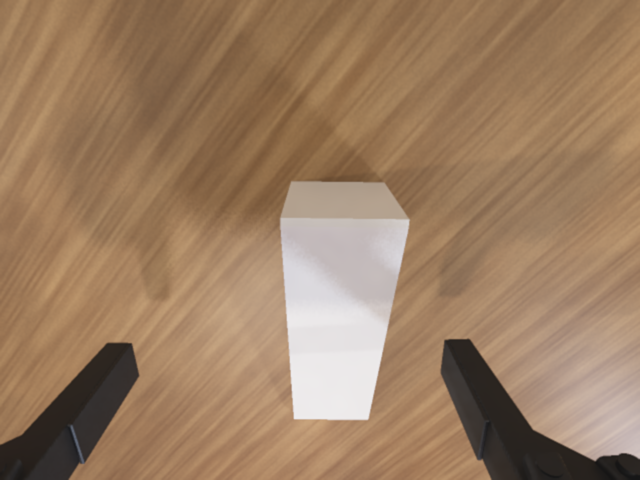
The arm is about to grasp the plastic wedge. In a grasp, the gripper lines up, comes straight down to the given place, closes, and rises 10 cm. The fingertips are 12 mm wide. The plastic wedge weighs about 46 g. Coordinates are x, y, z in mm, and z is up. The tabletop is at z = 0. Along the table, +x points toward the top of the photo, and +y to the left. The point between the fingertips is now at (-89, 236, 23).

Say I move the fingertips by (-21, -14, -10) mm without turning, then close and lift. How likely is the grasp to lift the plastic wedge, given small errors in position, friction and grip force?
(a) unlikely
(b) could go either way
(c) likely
b
